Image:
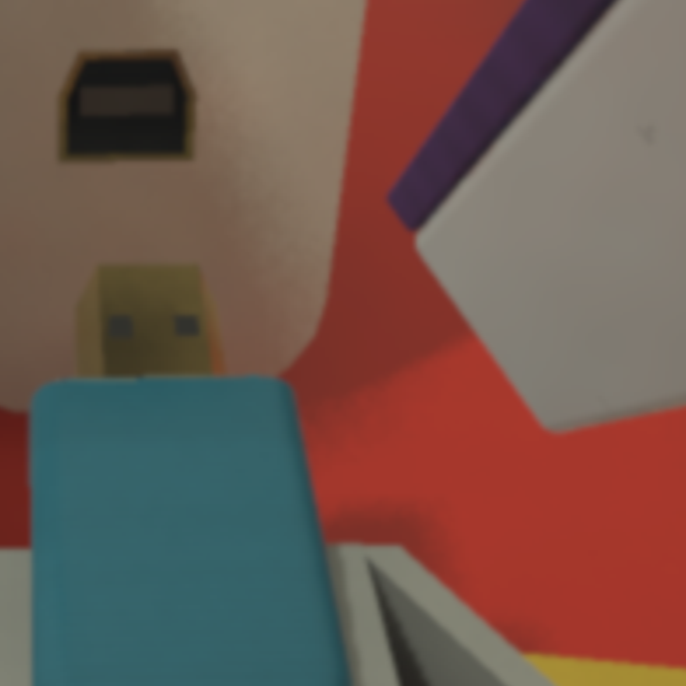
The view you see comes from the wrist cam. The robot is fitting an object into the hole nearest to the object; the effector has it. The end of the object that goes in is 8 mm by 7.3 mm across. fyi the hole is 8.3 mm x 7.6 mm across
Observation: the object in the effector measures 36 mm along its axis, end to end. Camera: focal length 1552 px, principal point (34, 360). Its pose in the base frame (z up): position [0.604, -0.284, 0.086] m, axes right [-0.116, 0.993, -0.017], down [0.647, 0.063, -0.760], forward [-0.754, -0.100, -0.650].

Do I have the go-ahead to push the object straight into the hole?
Yes. It's lined up and straight, so push it straight in.

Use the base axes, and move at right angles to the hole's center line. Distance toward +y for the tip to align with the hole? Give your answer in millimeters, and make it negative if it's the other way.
0

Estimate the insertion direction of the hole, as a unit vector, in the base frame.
[-0.99, -0.12, 0.00]

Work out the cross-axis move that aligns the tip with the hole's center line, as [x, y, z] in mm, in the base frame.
[0.0, 0.1, 0.0]

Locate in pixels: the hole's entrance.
(127, 107)

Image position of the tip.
(145, 312)

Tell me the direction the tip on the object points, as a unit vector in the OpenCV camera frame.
[-0.01, -0.65, 0.76]

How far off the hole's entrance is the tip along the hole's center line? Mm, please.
22 mm

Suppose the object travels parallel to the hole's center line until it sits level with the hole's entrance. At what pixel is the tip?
(125, 107)
